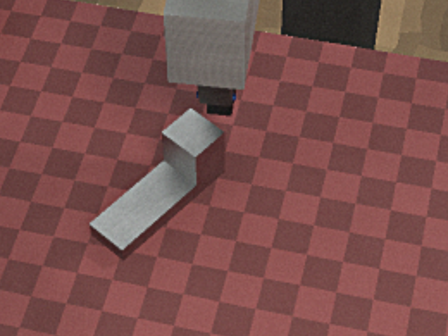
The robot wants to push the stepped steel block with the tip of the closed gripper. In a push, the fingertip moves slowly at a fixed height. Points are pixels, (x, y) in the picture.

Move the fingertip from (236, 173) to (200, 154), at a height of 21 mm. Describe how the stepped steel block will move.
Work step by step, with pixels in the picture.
In the picture, it goes mostly left.
The center of mass is at (172, 176). Projected to the push's height, it's at (172, 169).
The push's line passes above the center of mass.
Pushing left, above the center of mass, turns it counterclockwise.
Answer: It slides, and turns counterclockwise by about 25° (seen from above).
